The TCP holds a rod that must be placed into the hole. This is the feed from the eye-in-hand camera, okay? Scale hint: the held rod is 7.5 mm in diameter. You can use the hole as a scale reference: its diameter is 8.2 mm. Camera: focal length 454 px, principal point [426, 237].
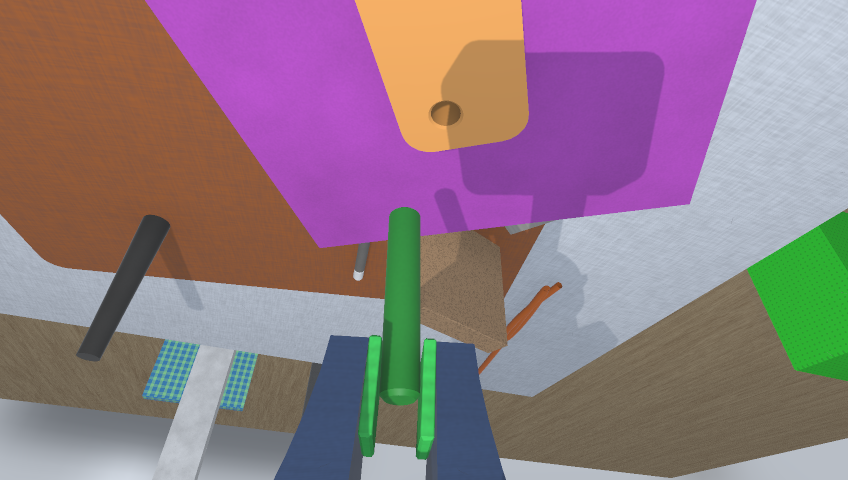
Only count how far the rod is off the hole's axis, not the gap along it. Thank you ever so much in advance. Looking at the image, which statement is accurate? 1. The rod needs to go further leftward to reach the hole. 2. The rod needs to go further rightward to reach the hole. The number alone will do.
2
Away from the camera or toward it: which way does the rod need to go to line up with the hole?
toward
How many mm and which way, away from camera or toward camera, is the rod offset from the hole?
4.7 mm away from the camera.
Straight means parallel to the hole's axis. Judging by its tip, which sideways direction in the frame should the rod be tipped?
Right
